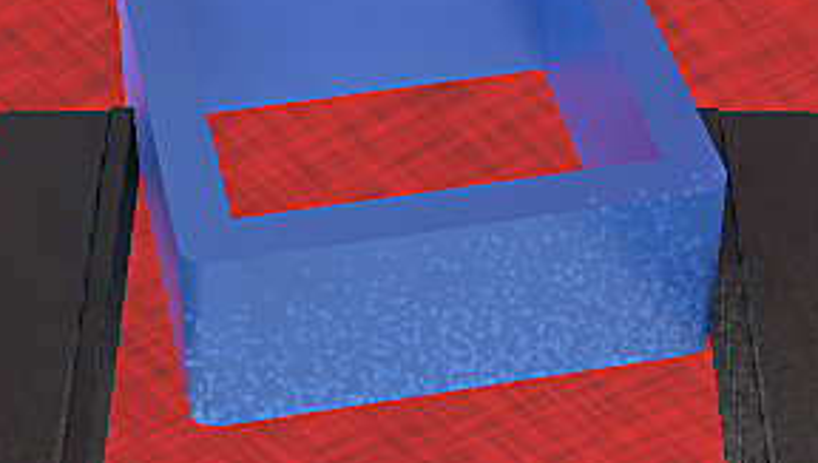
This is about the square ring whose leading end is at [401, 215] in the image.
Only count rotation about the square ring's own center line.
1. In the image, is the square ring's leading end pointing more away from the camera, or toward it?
Away

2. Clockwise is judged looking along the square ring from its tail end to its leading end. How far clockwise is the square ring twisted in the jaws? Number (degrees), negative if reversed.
-13
